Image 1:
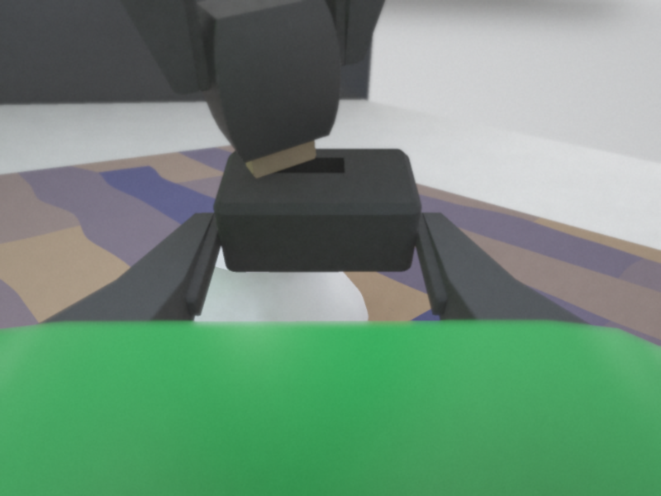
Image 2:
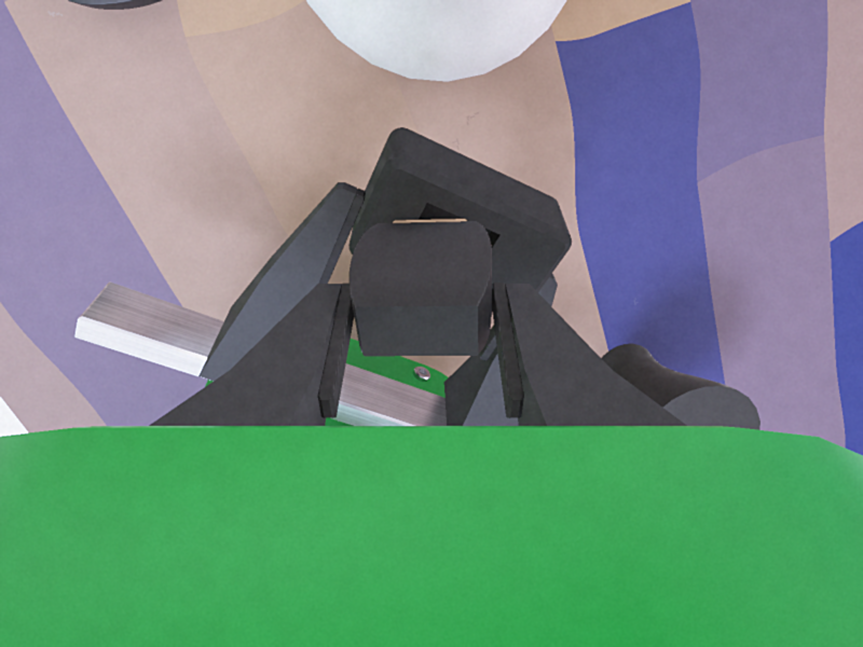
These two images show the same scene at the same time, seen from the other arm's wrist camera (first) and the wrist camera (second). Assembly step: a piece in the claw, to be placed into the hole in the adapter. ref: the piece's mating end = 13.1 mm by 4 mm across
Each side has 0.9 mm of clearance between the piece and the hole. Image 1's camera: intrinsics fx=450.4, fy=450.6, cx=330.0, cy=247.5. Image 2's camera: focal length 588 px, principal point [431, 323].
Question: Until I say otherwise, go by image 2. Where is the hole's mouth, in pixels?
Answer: [457, 231]
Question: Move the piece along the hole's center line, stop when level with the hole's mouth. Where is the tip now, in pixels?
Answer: [430, 226]
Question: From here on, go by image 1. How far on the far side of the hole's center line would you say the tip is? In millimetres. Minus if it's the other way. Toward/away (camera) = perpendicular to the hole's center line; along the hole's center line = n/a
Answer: -0.7
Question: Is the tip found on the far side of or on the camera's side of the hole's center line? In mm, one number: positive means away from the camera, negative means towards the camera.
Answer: -0.7
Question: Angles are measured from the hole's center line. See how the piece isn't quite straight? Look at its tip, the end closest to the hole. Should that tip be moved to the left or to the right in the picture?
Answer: Left
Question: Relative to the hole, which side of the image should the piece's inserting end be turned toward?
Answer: Left
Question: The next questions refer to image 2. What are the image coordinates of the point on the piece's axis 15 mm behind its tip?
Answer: [424, 275]
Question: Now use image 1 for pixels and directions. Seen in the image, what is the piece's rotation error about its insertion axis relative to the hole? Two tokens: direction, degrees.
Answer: anticlockwise 29
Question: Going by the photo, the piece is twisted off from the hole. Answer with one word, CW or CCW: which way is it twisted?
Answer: CCW
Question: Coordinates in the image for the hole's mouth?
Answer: [307, 164]
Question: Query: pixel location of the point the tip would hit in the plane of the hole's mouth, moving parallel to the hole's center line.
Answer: [282, 167]
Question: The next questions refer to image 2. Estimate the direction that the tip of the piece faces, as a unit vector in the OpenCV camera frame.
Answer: [0.06, -0.62, 0.78]
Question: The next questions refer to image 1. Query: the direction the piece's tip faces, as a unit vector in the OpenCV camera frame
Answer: [0.04, 0.71, 0.70]
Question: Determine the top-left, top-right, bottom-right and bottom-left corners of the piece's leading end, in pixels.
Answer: [248, 168], [305, 149], [314, 158], [256, 178]
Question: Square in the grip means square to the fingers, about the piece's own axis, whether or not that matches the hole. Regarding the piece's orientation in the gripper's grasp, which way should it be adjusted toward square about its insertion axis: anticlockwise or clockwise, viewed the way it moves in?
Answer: Clockwise
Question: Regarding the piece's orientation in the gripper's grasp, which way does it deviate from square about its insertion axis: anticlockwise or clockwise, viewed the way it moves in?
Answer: Anticlockwise
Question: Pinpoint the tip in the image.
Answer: [281, 163]
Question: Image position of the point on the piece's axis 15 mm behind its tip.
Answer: [272, 89]
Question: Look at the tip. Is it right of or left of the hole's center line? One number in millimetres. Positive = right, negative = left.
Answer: -4.9
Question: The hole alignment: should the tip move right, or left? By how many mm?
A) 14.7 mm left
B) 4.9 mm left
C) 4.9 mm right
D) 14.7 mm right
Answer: C
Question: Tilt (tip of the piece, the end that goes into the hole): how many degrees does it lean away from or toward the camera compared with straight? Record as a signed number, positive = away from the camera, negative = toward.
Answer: 2°
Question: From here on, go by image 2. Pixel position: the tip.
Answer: [430, 229]
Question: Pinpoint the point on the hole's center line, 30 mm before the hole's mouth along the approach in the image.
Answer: [463, 335]
